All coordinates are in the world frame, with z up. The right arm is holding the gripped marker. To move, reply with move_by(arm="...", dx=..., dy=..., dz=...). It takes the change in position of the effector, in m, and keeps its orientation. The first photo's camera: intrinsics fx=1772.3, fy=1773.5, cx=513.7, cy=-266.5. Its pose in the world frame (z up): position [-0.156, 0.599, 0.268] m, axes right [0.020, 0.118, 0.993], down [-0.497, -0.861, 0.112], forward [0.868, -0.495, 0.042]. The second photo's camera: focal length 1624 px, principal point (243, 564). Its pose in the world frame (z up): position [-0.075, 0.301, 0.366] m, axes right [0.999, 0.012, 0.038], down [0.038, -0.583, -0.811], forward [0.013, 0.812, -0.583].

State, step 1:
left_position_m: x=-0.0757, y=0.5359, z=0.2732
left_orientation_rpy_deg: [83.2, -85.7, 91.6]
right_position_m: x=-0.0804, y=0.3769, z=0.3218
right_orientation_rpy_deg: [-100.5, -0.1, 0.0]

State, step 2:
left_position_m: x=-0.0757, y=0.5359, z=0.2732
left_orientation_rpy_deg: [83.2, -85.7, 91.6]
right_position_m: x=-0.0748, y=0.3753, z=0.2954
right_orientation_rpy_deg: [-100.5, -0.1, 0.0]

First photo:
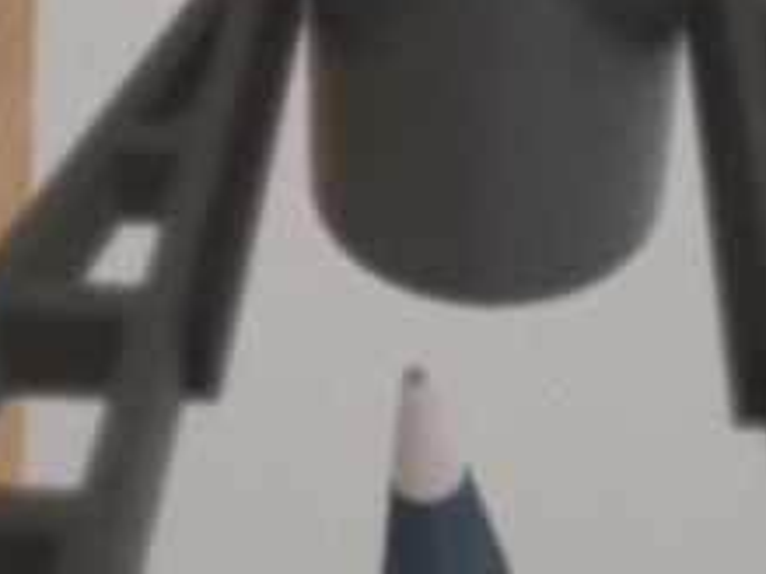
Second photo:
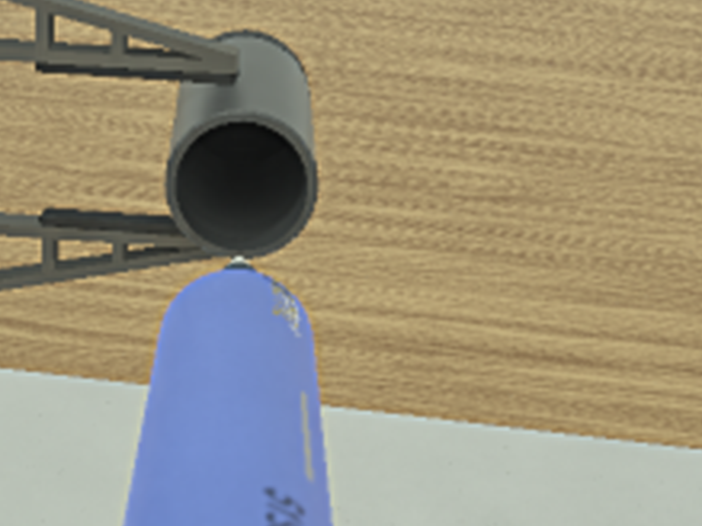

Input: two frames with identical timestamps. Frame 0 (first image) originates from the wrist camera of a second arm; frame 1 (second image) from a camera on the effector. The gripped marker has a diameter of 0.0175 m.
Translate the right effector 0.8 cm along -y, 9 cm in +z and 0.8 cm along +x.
move_by(arm="right", dx=0.0080, dy=-0.0080, dz=0.0900)
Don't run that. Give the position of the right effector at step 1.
x=-0.0804, y=0.3769, z=0.3218
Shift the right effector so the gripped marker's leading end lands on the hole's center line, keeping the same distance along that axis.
move_by(arm="right", dx=-0.0001, dy=0.0003, dz=0.0042)
